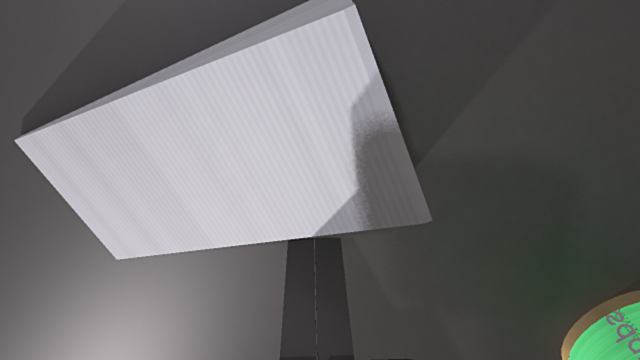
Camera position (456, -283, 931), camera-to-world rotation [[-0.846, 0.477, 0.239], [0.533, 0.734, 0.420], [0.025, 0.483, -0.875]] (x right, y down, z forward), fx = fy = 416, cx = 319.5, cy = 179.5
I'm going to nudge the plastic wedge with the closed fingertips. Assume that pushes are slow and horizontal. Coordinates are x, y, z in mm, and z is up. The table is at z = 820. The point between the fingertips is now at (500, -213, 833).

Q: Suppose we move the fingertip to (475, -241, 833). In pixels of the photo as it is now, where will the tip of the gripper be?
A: (338, 151)

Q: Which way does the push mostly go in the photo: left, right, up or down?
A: up

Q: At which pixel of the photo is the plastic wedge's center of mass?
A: (250, 141)

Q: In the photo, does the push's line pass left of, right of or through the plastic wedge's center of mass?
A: Right of it

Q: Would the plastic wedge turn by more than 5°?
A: Yes

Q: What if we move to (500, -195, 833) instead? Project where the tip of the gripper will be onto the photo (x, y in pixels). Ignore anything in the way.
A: (344, 298)

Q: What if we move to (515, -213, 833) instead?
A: (272, 283)

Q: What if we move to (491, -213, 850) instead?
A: (342, 292)

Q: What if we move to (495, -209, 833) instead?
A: (336, 264)
